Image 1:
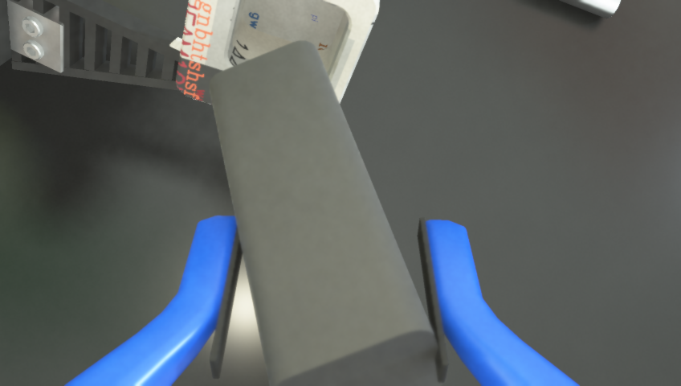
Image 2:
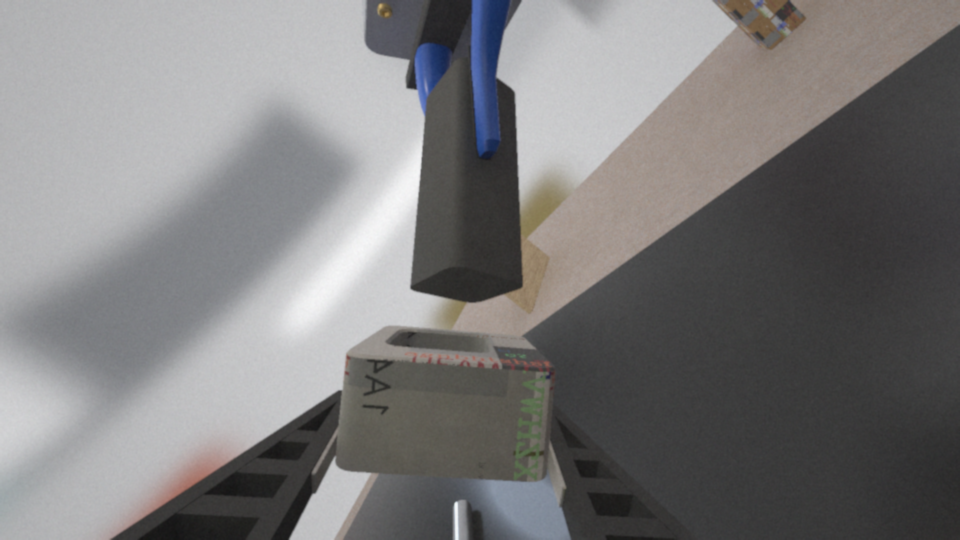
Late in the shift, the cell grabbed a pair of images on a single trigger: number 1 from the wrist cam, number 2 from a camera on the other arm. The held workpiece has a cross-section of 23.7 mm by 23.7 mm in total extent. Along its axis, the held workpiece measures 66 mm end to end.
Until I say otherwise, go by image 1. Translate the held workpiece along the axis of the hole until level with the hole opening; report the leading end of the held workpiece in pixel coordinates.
(285, 61)
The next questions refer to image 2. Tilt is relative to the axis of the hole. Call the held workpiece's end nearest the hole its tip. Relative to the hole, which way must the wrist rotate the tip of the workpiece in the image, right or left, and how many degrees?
Left, 3 degrees
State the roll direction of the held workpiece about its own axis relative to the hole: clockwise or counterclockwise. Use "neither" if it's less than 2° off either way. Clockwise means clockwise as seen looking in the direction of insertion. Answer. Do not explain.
Counterclockwise
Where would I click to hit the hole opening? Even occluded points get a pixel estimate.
(441, 339)
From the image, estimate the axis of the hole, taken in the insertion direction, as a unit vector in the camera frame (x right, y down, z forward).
[-0.09, 1.00, -0.03]
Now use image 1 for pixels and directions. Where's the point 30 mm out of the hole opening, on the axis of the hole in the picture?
(263, 128)
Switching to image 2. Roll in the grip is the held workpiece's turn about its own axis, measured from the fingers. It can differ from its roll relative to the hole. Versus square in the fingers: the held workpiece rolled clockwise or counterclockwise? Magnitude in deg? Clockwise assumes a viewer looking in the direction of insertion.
Counterclockwise, 17°
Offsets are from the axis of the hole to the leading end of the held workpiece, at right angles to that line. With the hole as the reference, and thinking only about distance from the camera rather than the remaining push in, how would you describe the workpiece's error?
Further from the camera than the target
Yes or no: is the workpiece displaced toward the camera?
No
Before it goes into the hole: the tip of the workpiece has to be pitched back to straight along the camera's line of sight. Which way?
Away from the lens
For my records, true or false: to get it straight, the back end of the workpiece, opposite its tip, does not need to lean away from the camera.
True
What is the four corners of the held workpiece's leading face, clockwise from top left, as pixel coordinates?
(404, 289), (454, 264), (529, 285), (474, 304)
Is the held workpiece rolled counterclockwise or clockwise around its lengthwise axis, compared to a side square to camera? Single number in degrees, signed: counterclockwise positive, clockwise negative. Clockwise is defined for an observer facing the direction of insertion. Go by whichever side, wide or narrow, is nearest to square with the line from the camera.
36
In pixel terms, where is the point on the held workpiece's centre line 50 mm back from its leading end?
(469, 138)
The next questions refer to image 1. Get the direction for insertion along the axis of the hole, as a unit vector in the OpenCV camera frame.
[0.08, -0.72, 0.69]
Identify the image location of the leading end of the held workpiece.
(276, 98)
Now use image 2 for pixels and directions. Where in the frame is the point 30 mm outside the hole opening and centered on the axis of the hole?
(452, 224)
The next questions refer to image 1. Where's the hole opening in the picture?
(285, 41)
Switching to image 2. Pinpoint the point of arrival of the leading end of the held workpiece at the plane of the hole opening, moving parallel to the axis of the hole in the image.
(461, 339)
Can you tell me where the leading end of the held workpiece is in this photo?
(465, 287)
